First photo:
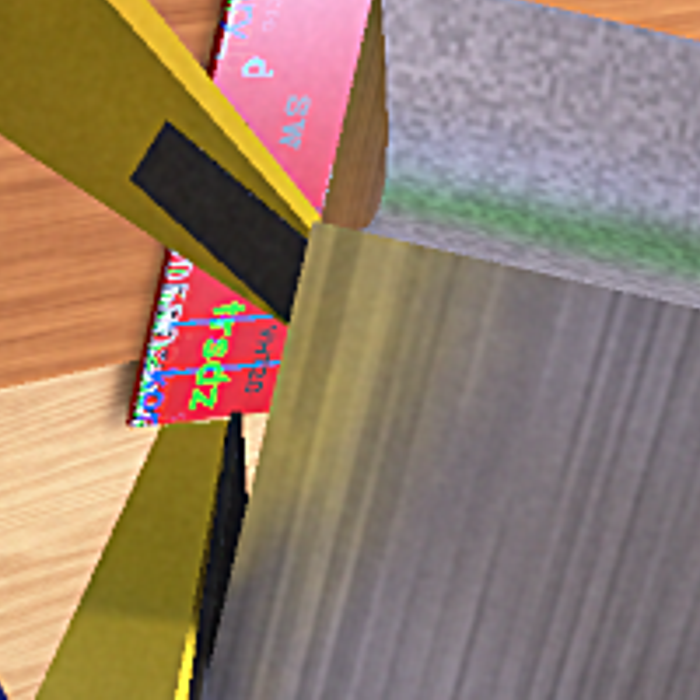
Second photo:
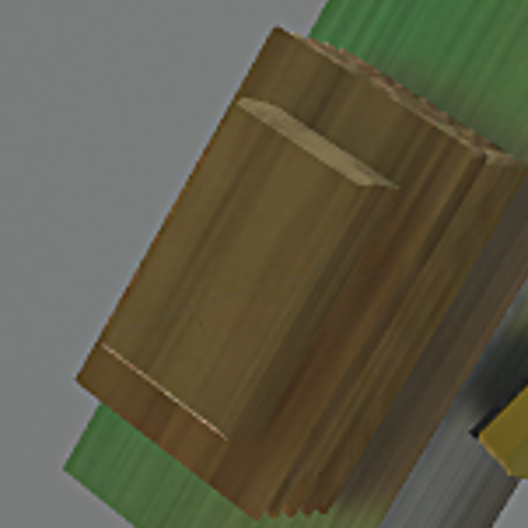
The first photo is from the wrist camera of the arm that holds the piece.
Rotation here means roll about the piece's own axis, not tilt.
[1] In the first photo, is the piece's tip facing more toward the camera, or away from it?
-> Away
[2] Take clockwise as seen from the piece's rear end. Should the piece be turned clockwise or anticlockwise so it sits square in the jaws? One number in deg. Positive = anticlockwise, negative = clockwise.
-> 14
